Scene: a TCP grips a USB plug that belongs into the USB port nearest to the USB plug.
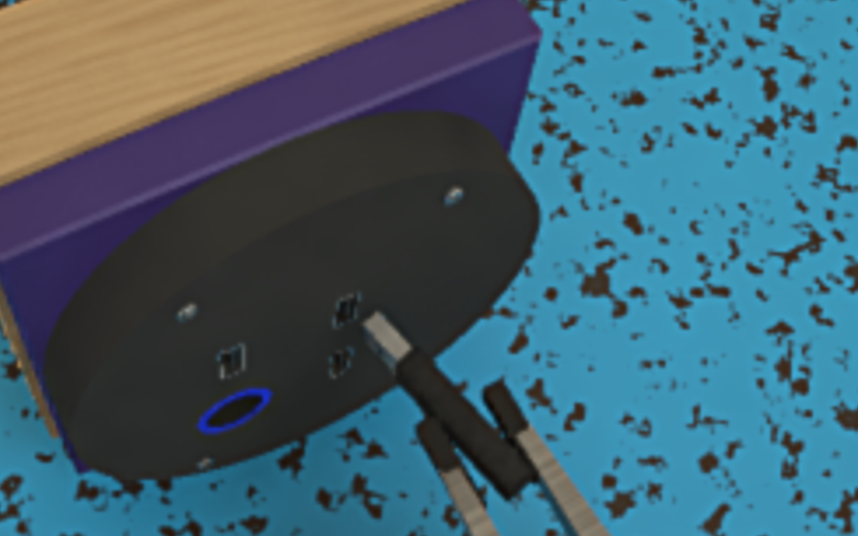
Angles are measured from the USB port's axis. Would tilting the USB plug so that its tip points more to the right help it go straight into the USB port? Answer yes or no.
yes
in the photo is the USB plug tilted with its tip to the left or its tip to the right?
left
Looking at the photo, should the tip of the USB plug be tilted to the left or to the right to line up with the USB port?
To the right.
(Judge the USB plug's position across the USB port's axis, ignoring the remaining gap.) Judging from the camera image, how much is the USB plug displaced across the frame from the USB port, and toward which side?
3.1 mm toward the right
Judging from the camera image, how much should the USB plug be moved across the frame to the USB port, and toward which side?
3.1 mm toward the left
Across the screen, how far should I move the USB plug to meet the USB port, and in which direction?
3.1 mm to the left
